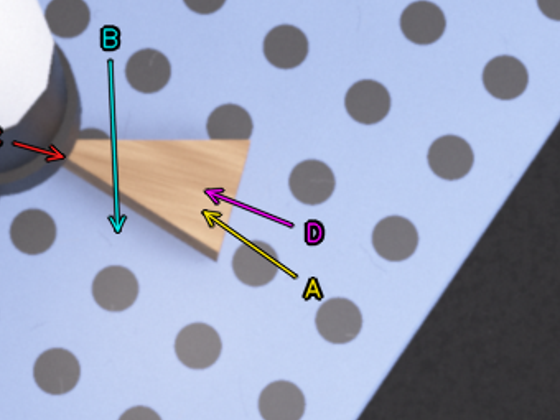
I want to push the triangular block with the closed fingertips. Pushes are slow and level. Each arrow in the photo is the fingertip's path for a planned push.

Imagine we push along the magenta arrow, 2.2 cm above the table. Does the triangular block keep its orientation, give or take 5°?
Yes.
